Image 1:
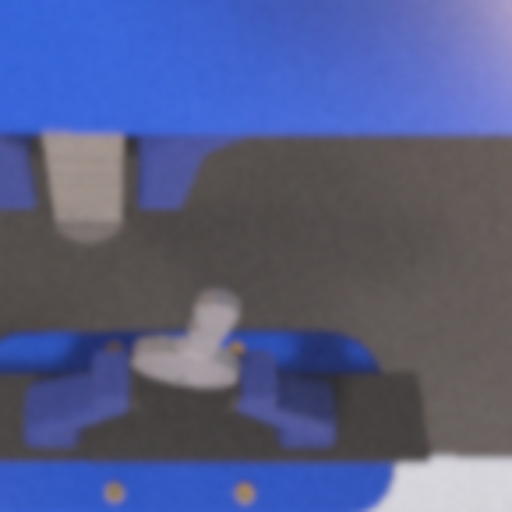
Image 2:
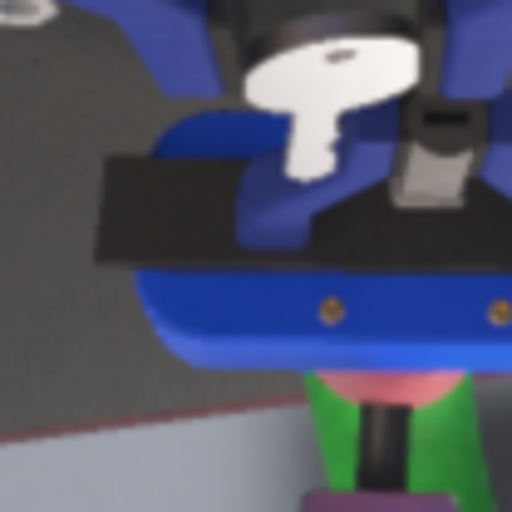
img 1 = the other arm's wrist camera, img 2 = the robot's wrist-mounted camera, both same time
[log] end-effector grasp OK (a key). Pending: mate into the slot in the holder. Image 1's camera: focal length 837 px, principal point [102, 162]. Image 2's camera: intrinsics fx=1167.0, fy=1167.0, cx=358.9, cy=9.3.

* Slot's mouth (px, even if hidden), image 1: [88, 203]
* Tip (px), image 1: [222, 297]
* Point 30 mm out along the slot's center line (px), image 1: [92, 267]
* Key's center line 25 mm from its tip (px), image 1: [197, 341]
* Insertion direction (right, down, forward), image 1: [-0.01, -0.45, -0.89]
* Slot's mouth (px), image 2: [446, 118]
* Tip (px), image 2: [309, 170]
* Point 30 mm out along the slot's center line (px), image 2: [469, 37]
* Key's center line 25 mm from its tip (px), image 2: [322, 110]
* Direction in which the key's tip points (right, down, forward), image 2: [-0.11, 0.43, 0.90]
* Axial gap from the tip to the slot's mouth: 9.5 mm
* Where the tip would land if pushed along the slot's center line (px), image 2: [309, 191]
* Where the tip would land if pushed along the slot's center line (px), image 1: [229, 278]
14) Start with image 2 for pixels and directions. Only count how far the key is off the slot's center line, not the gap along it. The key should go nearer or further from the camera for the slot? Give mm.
Further, 15.4 mm.
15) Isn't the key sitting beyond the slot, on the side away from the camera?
No
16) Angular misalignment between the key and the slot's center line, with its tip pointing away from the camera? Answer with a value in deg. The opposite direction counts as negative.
+1
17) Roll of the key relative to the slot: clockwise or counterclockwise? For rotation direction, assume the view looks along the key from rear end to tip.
Counterclockwise
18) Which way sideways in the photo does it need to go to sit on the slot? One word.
right
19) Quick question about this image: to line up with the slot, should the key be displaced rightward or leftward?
It should be displaced rightward.
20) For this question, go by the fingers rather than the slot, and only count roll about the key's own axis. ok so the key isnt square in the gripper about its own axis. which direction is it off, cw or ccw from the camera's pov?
ccw
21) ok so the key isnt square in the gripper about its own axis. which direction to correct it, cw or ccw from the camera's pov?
cw
